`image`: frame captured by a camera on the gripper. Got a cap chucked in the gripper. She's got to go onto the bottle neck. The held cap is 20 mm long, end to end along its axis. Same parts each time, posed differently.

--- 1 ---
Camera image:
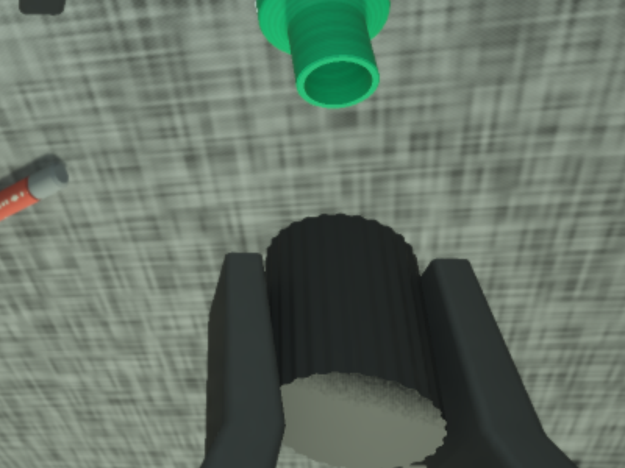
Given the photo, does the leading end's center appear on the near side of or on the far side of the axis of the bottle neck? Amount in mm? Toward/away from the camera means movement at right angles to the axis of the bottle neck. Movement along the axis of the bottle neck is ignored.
near side, 1 mm
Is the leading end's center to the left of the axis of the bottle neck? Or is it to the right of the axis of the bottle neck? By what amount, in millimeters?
left, 4 mm
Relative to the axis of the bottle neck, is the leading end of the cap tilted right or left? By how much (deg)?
right, 4 degrees
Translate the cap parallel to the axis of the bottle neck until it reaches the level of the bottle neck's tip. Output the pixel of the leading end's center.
(307, 81)

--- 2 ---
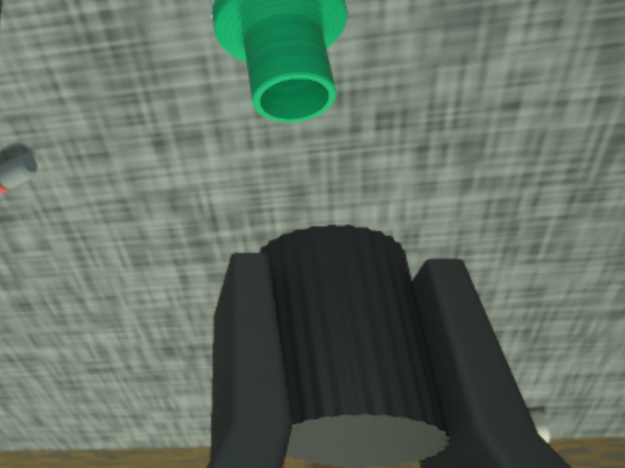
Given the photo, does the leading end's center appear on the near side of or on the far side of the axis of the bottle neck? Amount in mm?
near side, 2 mm
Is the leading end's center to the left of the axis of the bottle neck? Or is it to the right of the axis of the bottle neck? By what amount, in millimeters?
0 mm
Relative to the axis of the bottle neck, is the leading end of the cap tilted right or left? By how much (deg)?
right, 1 degree
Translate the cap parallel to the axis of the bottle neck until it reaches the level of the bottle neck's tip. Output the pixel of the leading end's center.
(295, 91)

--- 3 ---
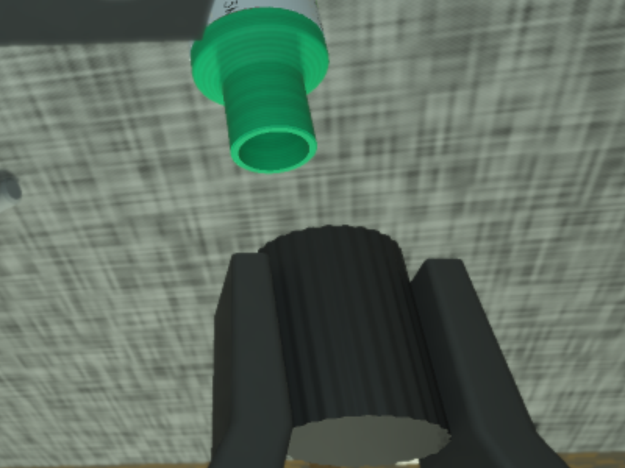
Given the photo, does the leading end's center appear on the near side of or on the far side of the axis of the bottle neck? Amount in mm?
near side, 2 mm
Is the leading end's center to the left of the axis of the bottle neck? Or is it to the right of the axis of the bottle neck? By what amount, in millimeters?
right, 4 mm
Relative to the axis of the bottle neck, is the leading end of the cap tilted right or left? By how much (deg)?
0 degrees
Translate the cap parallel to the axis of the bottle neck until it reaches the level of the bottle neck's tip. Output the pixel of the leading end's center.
(301, 138)

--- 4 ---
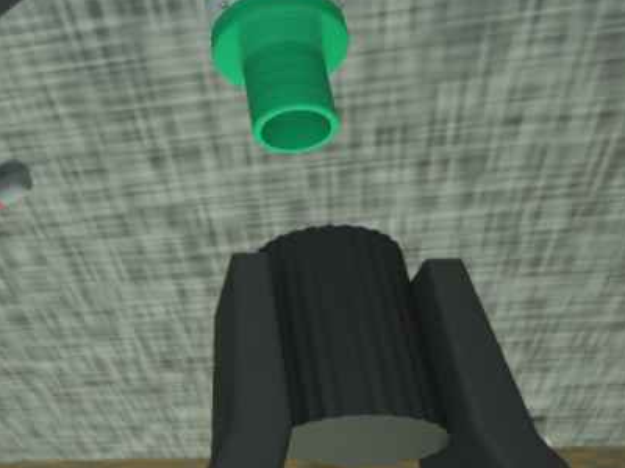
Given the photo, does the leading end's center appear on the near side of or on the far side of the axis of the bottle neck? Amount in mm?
near side, 2 mm
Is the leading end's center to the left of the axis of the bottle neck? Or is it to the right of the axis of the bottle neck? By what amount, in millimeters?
right, 1 mm
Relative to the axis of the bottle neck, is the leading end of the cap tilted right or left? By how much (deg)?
0 degrees
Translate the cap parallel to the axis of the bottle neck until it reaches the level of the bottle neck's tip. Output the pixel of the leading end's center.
(298, 121)

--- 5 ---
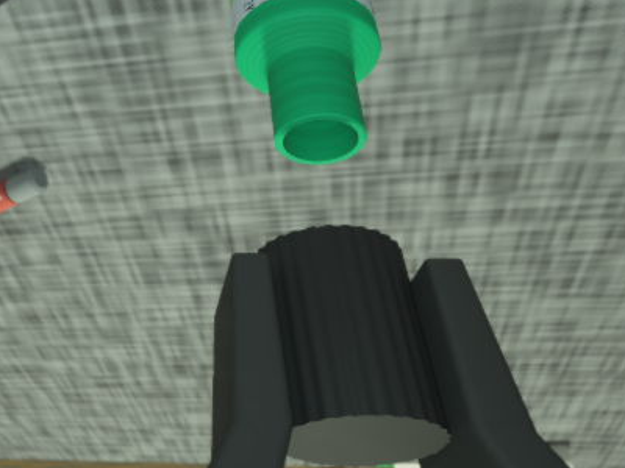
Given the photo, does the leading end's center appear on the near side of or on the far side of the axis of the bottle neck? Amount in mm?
far side, 2 mm
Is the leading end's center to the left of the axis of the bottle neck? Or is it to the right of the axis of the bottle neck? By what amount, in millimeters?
left, 2 mm
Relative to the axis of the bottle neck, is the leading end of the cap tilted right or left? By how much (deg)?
left, 3 degrees
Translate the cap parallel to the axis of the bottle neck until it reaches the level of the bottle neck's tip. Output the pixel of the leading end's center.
(309, 149)

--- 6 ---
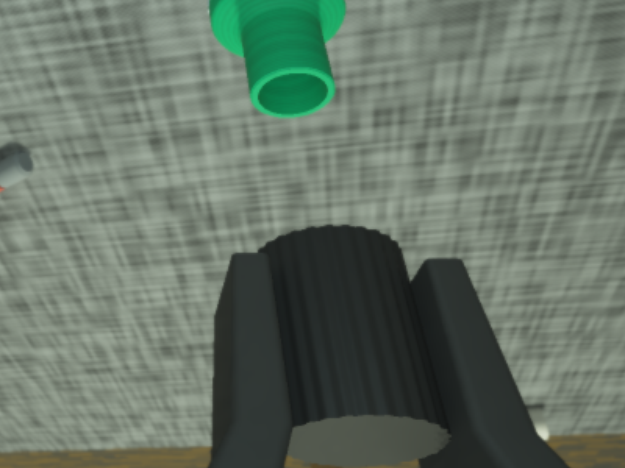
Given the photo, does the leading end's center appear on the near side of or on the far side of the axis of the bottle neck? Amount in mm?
0 mm
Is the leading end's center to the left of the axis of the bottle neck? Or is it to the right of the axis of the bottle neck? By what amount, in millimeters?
0 mm
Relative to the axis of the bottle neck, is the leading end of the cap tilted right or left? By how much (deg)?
0 degrees
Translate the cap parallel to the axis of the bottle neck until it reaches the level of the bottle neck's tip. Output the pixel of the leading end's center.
(292, 94)

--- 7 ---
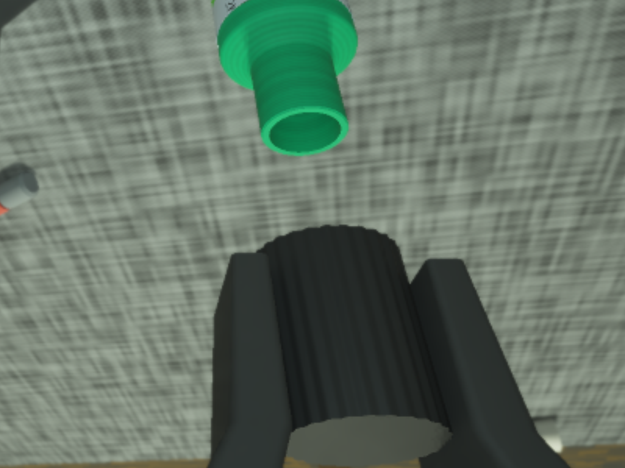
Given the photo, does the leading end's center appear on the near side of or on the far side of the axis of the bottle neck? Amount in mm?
near side, 1 mm
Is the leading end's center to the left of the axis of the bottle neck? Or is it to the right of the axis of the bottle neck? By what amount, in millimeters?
left, 1 mm
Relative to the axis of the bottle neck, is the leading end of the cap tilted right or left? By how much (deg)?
left, 1 degree
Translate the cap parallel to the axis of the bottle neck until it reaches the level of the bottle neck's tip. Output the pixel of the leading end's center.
(297, 127)

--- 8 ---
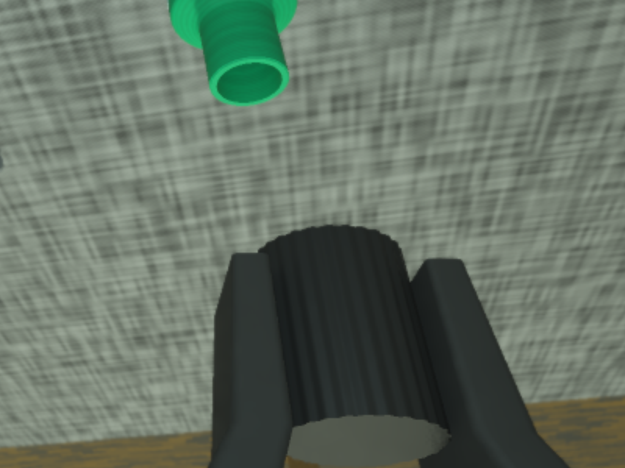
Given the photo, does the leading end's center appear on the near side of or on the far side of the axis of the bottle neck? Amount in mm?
near side, 2 mm
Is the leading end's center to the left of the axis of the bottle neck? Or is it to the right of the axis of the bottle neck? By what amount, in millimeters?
right, 4 mm
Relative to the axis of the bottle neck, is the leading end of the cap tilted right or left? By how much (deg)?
right, 3 degrees
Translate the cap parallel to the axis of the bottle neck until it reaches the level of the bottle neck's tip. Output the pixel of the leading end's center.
(277, 68)
